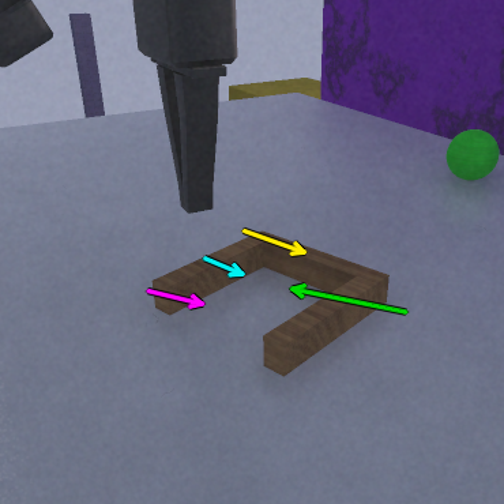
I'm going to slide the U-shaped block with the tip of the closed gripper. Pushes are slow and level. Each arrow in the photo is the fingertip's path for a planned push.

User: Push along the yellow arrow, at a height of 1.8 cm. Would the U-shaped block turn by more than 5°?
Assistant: Yes
